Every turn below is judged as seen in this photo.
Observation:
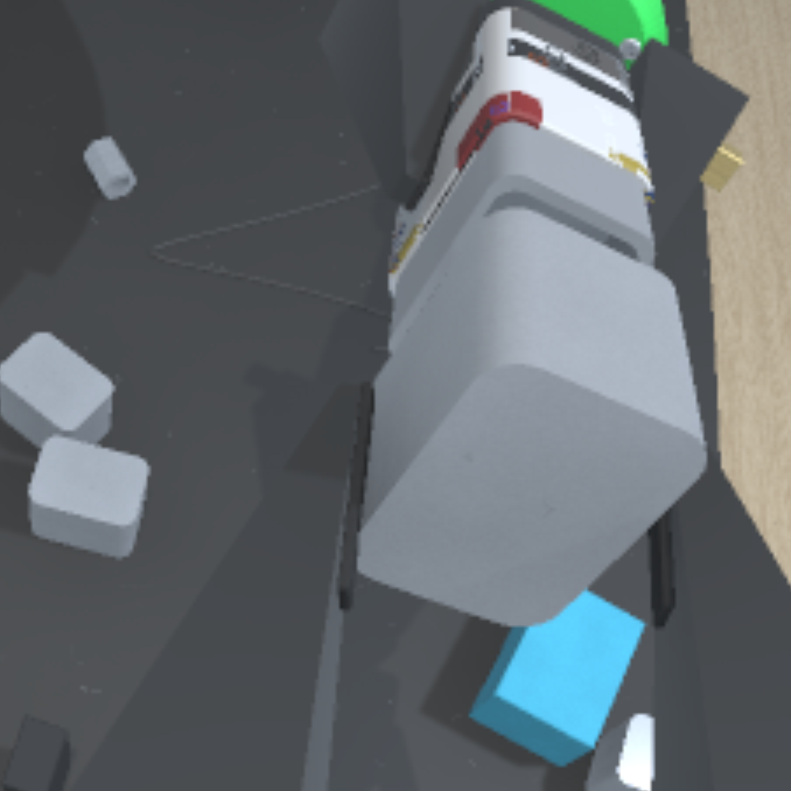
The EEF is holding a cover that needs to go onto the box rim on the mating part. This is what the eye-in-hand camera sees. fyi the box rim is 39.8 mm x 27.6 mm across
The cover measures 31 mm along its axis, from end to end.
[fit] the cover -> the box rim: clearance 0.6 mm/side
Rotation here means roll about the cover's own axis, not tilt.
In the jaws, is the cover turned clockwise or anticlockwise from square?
clockwise

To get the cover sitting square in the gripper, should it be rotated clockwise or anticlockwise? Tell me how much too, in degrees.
25° anticlockwise
